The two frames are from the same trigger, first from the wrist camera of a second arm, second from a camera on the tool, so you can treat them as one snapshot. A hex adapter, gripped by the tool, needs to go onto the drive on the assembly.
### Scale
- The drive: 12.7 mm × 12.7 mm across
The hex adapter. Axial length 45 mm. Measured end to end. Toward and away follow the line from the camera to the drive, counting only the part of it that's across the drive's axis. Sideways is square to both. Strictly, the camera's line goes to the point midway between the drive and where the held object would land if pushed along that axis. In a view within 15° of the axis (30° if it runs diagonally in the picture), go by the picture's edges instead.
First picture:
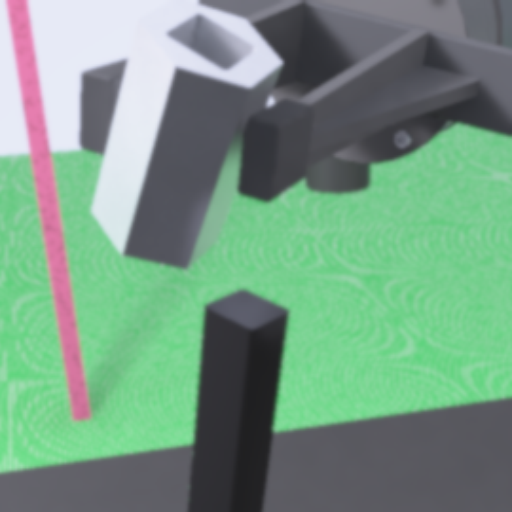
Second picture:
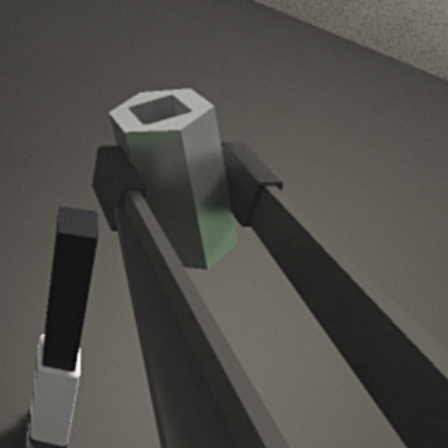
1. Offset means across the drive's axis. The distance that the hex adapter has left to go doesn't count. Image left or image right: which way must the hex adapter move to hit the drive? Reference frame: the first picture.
Image right
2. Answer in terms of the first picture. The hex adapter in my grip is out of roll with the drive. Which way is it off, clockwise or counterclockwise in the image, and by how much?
Counterclockwise, by 14.5°.
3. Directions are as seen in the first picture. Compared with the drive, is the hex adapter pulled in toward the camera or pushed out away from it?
Pushed out
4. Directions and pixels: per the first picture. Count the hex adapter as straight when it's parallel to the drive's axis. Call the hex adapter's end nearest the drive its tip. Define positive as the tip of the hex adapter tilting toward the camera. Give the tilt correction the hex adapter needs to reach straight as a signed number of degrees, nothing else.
15.6
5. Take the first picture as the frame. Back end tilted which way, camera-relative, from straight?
Toward the camera.
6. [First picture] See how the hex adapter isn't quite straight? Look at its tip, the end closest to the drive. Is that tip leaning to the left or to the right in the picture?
Left
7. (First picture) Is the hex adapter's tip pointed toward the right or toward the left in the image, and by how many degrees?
Toward the left, 11.6°
